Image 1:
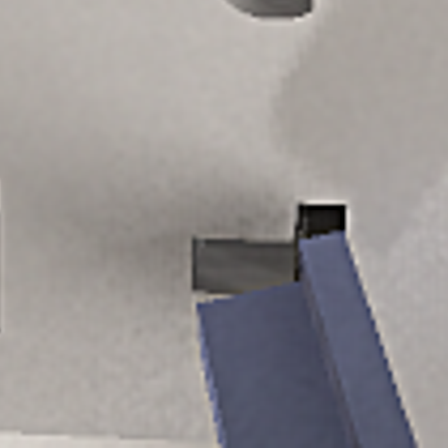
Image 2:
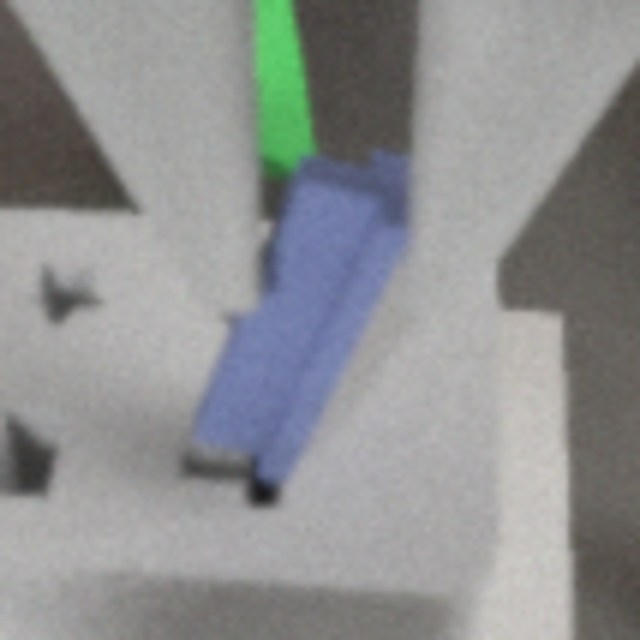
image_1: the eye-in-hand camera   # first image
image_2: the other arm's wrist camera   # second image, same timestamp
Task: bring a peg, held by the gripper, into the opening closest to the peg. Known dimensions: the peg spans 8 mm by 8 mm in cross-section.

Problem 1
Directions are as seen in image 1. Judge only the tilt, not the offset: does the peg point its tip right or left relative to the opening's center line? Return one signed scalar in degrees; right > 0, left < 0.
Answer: -17
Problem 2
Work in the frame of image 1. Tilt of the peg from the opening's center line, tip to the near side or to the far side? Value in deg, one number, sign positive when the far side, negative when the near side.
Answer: 4
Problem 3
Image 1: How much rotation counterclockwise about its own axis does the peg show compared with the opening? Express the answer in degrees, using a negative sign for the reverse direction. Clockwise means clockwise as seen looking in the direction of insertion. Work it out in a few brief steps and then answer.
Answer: Across its tip, its midline runs from (198, 328) to (347, 295)
Matched to the opening, that would run from (198, 323) to (347, 300)
So it's rolled about 4° counterclockwise
So: 4
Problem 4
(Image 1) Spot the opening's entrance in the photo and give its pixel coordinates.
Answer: (267, 268)
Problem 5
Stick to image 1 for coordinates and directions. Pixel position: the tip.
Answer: (273, 311)
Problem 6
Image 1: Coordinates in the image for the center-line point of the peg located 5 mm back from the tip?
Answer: (290, 376)
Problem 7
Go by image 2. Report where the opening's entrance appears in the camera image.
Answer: (232, 465)
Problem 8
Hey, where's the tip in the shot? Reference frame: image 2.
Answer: (241, 436)
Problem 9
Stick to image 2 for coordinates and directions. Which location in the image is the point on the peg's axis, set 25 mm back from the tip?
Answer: (339, 219)
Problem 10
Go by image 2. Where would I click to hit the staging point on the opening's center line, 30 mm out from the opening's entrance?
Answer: (224, 194)
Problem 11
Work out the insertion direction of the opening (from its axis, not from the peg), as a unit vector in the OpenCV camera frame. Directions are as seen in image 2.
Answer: [0.04, 0.62, 0.78]
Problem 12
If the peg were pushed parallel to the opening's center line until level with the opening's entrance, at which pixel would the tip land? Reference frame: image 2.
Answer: (241, 464)
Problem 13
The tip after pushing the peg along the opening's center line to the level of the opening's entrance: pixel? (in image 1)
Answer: (281, 266)
